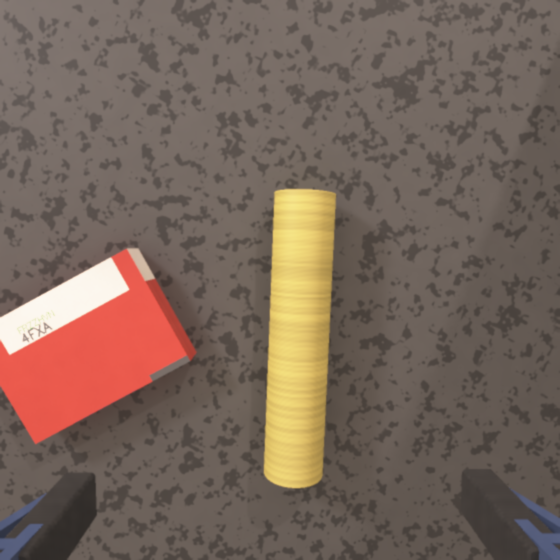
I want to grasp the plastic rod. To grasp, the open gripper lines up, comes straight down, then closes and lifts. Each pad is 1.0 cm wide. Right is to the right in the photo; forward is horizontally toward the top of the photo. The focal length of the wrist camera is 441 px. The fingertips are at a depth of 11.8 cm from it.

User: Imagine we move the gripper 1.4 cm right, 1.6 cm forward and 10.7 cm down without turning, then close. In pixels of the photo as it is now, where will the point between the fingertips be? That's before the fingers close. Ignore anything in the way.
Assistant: (306, 345)

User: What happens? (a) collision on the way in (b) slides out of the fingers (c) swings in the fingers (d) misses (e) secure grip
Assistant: d
